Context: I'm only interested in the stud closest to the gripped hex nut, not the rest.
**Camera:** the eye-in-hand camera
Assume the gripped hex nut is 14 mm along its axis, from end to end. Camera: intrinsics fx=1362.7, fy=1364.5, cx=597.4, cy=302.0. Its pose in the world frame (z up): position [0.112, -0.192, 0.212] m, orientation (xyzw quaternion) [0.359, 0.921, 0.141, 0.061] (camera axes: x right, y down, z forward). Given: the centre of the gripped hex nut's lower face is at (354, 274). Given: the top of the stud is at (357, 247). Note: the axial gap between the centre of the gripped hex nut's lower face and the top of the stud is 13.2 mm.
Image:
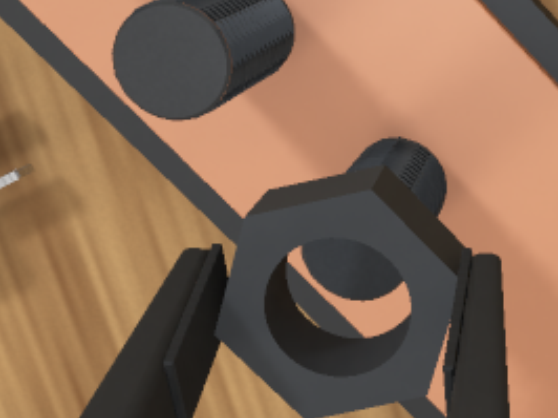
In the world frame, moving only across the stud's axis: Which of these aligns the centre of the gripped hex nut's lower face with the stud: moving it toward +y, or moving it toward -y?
-y
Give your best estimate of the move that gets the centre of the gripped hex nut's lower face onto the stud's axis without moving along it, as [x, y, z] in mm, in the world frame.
[1.6, -1.2, 0.0]
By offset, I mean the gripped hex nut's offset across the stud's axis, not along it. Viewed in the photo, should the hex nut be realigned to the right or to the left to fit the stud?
Left
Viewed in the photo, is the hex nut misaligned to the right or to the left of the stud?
Right
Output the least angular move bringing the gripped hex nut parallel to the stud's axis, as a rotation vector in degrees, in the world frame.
[2, 2, 0]
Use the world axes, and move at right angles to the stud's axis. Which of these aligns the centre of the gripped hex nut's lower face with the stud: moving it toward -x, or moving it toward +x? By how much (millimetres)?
+x, 2 mm
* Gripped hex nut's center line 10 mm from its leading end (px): (342, 298)
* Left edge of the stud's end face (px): (303, 247)
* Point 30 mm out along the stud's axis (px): (310, 317)
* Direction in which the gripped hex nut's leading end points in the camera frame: [-0.03, -0.31, 0.95]
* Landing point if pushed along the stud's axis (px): (372, 246)
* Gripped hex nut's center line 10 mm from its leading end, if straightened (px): (339, 298)
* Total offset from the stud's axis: 2 mm
